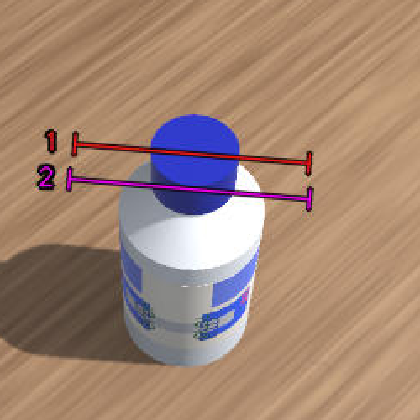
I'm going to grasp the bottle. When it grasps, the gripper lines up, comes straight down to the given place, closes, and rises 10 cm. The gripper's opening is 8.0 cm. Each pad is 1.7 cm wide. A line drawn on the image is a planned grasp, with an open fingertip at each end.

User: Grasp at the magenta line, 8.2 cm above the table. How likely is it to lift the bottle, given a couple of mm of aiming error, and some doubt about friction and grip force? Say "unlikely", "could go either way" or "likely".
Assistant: likely
